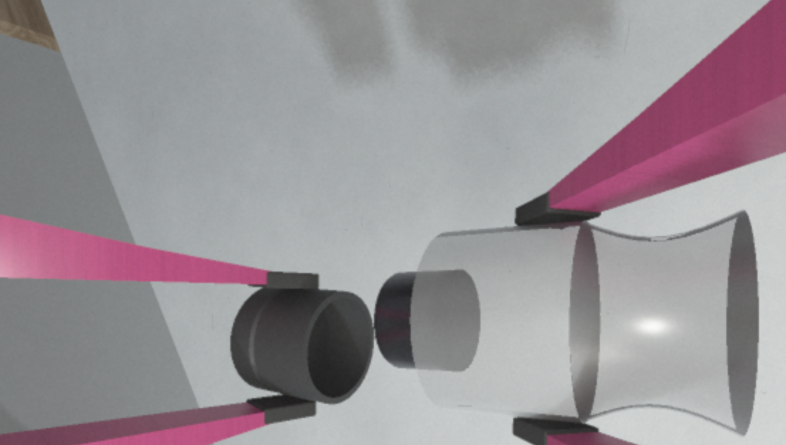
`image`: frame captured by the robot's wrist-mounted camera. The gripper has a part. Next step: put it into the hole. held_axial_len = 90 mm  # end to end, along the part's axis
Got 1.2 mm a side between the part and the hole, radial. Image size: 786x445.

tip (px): [399, 320]
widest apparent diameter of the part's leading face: 91 px
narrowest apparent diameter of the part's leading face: 46 px

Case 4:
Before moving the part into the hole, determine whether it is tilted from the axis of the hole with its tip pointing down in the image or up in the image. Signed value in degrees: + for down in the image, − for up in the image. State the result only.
5
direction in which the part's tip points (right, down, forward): [-0.90, 0.00, 0.44]
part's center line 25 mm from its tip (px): [473, 320]
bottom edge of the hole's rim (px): [334, 397]

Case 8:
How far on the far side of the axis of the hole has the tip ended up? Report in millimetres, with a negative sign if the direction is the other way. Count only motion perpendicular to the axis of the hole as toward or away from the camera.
4

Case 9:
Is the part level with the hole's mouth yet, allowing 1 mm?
no
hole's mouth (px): [342, 347]
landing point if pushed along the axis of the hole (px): [353, 315]

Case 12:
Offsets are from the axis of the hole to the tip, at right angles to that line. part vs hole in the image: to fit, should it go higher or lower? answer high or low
low
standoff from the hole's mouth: 18 mm
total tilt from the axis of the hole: 5°
